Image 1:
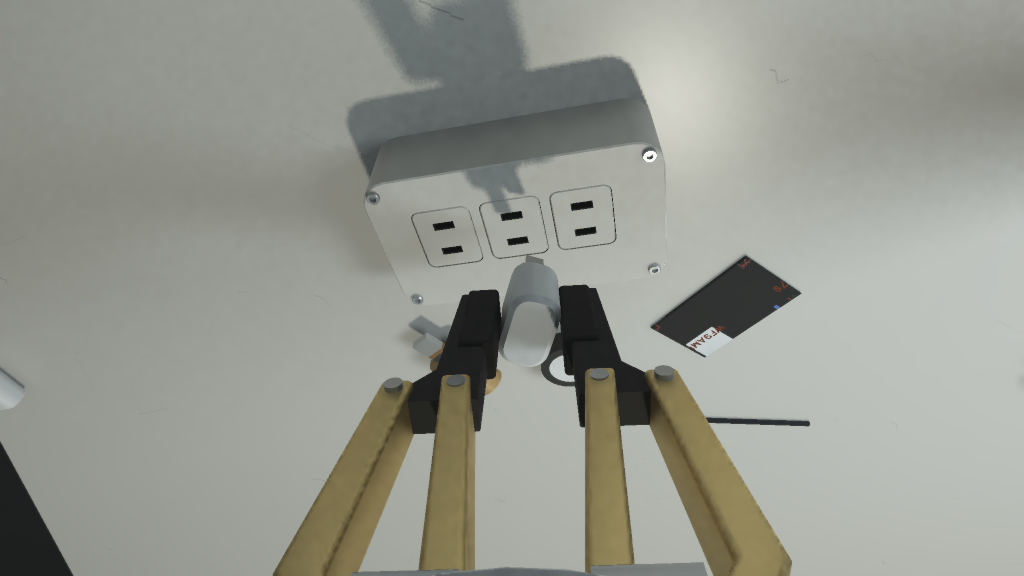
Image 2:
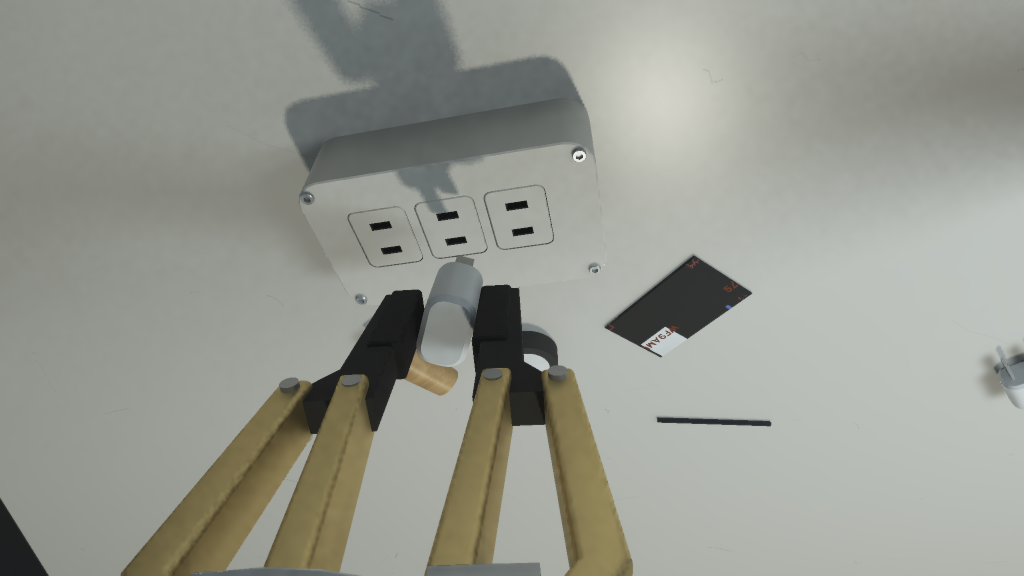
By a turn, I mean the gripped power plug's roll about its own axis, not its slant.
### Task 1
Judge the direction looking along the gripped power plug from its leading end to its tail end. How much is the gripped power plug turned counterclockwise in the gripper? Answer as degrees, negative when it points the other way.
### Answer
19
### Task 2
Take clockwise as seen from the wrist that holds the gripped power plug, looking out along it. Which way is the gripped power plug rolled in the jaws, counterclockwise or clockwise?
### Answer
clockwise
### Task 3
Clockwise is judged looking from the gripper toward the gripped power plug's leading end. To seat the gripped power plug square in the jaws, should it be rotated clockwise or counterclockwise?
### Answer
counterclockwise
